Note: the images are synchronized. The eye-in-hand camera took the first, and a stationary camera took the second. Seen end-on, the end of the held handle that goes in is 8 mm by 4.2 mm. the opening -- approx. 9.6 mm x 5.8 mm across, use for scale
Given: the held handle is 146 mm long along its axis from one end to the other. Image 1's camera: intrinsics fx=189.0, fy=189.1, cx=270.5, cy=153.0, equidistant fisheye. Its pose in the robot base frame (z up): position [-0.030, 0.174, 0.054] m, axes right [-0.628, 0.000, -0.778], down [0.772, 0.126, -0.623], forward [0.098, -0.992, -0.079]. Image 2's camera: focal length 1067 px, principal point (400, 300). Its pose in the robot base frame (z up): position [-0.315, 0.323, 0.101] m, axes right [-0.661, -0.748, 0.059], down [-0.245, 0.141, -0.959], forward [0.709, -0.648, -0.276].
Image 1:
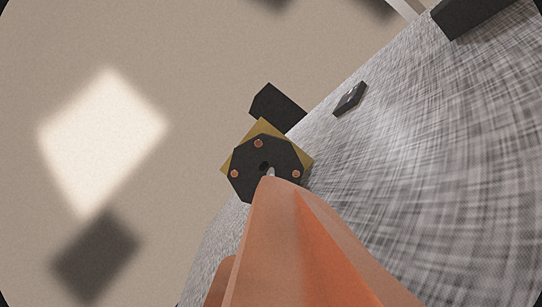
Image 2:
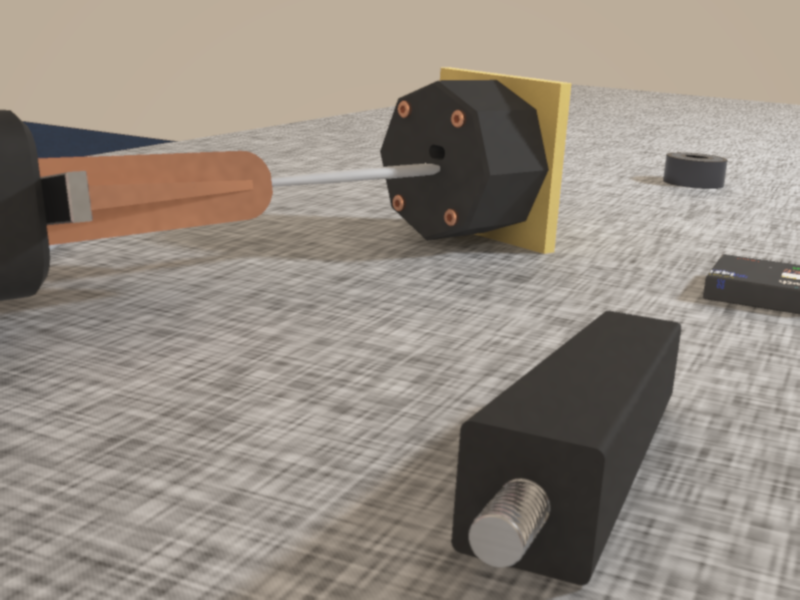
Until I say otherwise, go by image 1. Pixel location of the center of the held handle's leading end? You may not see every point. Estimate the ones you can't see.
(270, 170)
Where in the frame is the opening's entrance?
(263, 166)
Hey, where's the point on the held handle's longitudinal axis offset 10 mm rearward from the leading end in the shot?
(270, 173)
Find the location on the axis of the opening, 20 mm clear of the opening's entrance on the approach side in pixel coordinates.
(262, 171)
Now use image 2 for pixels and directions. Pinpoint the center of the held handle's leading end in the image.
(436, 168)
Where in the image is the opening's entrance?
(437, 152)
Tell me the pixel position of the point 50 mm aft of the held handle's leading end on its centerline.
(339, 176)
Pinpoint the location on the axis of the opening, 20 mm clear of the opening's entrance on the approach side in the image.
(400, 154)
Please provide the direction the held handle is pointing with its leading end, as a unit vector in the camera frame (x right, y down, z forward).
[0.75, -0.14, 0.65]
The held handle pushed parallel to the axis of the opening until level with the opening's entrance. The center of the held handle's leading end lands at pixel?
(437, 168)
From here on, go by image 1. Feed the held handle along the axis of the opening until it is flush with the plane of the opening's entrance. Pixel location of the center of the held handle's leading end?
(270, 170)
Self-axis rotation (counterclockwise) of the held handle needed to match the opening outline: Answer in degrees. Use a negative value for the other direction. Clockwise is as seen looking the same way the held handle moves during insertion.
-6
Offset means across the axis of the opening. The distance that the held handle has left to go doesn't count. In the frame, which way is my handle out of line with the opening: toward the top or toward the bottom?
bottom
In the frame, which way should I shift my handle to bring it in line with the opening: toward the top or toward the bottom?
top
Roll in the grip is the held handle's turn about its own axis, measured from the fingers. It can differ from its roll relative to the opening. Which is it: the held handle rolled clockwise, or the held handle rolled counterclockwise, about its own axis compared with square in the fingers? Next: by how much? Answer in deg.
Clockwise, 7°
